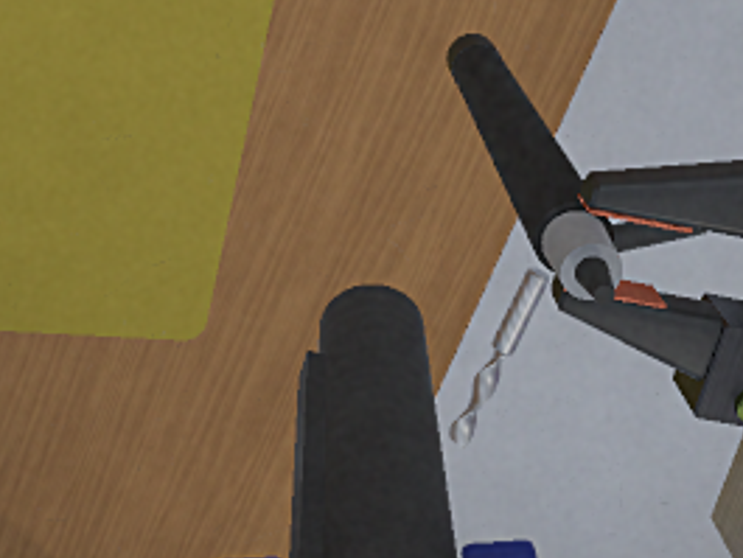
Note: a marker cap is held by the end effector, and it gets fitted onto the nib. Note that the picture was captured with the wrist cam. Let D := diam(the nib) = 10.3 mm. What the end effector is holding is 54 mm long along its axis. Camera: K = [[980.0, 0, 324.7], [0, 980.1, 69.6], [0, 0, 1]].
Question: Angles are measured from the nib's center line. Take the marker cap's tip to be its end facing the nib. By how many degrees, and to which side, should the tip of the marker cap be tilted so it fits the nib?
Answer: 2° to the left
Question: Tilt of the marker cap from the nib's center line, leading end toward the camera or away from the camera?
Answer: Toward
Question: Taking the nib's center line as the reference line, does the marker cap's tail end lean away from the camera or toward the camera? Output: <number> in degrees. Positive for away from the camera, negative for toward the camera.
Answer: 3
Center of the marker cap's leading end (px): (371, 327)
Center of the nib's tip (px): (604, 295)
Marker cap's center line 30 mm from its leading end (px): (381, 490)
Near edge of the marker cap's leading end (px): (355, 285)
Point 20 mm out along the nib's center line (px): (651, 378)
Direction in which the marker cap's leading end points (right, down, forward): [0.01, -0.35, 0.94]
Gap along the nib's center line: 2.8 mm
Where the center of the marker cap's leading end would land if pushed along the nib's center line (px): (370, 317)
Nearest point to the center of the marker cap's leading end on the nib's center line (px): (610, 305)
